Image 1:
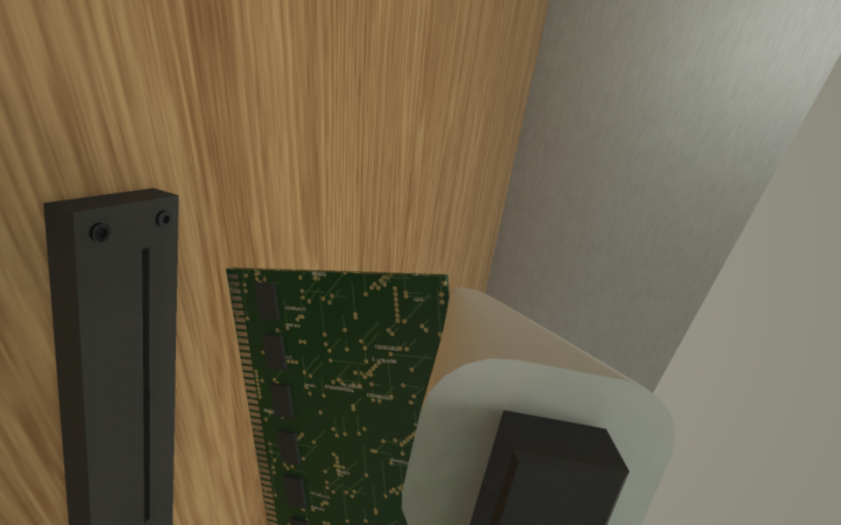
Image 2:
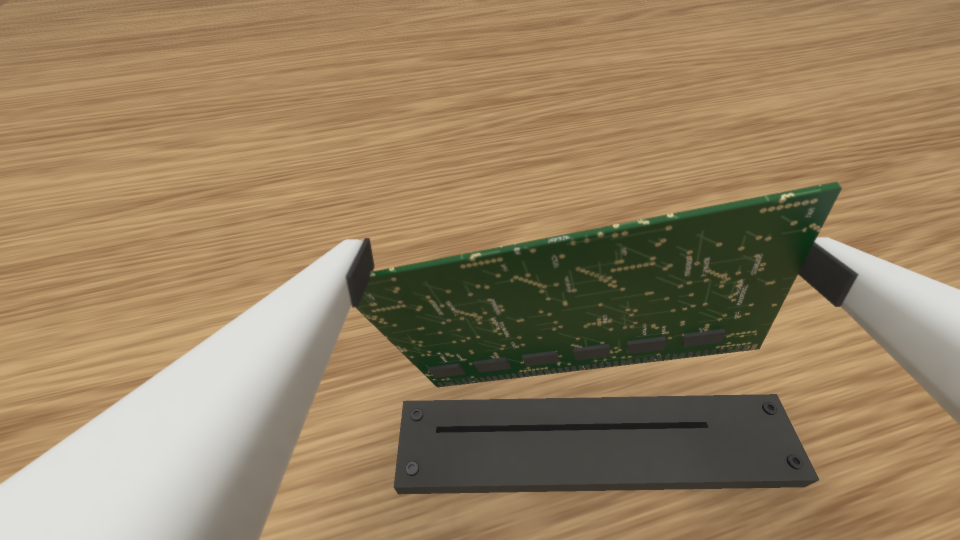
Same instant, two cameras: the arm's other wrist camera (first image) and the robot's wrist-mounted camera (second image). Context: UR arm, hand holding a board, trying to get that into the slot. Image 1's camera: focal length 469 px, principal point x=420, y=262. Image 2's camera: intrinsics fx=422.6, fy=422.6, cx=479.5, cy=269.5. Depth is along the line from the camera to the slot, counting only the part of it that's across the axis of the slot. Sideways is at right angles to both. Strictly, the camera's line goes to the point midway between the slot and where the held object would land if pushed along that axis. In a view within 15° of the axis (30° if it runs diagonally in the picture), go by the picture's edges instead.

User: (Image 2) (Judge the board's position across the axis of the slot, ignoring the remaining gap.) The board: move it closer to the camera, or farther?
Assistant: Closer
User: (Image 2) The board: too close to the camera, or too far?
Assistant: Too far
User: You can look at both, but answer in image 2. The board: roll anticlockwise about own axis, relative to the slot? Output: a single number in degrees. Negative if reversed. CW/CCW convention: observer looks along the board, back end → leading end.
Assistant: -1
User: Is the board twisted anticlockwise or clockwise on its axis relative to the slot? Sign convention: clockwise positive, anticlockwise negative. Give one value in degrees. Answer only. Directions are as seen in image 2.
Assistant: +1
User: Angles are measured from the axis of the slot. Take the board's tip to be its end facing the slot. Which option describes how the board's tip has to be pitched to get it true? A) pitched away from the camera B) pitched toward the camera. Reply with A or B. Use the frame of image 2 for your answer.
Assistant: B
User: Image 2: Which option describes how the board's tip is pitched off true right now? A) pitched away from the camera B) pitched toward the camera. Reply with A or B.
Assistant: A
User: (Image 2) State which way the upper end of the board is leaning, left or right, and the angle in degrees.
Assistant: Left, 12 degrees
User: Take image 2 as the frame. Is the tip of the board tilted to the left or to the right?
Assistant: The tip is tilted to the right.
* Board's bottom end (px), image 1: x=253, y=427
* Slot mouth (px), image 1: x=146, y=399
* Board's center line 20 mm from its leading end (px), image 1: x=312, y=438
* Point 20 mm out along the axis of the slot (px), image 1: x=202, y=424
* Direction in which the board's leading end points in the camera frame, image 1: [-0.93, -0.02, 0.38]
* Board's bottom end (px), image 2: x=584, y=367
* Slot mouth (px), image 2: x=571, y=427
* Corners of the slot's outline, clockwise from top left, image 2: x=441, y=426, x=701, y=421, x=703, y=428, x=441, y=432
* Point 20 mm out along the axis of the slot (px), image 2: x=581, y=403
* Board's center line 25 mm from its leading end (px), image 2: x=574, y=328
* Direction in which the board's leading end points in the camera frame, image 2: [0.29, 0.57, 0.77]
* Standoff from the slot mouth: 32.3 mm
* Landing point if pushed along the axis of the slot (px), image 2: x=568, y=411
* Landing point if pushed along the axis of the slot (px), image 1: x=162, y=389
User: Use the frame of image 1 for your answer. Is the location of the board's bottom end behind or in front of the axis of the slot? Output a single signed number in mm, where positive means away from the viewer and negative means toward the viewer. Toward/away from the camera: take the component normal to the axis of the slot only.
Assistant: +3.8
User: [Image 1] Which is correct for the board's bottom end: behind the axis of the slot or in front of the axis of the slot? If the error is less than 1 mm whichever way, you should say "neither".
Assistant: Behind
